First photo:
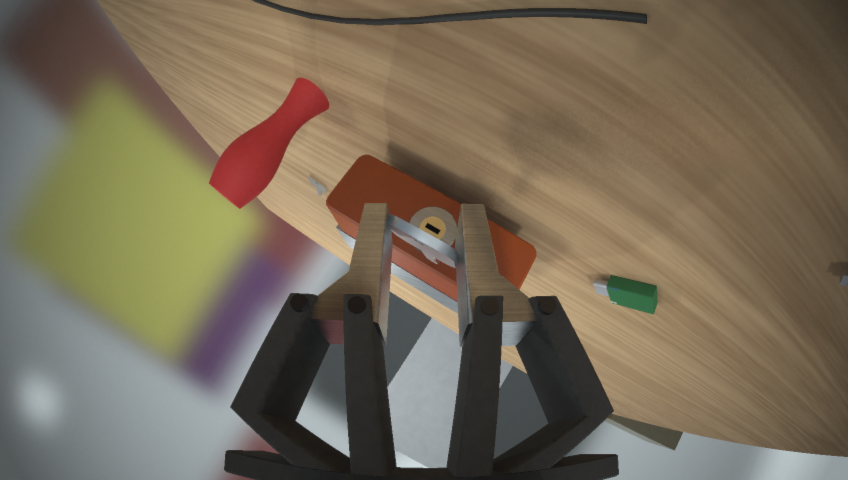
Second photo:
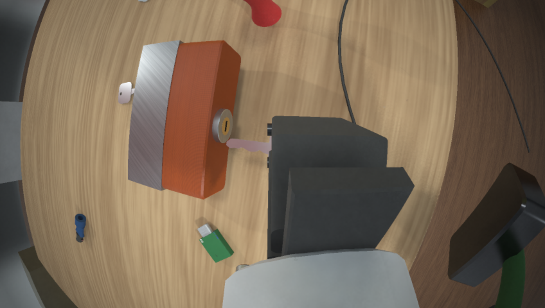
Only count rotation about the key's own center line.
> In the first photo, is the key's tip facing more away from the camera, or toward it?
Away

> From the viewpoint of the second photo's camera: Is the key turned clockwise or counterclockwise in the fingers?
Clockwise

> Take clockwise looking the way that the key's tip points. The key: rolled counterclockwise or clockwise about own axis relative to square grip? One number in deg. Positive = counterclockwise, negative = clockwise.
-29.8
